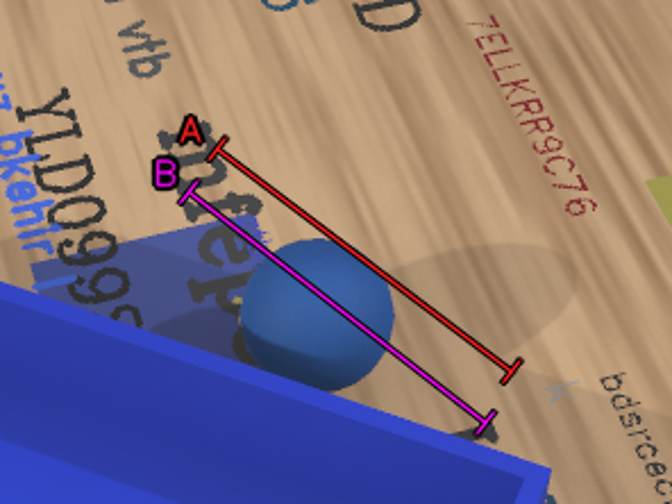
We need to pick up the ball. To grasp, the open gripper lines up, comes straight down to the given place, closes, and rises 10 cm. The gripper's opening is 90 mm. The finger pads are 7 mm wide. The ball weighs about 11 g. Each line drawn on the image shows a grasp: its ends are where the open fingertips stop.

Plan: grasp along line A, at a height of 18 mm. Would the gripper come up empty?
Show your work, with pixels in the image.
Open fingertips: [217, 149] and [511, 371]
Way in: clear.
The fingers overlap it by 7 mm from their tips.
They only catch its edge, so the first finger pushes it aside.
Answer: Yes.
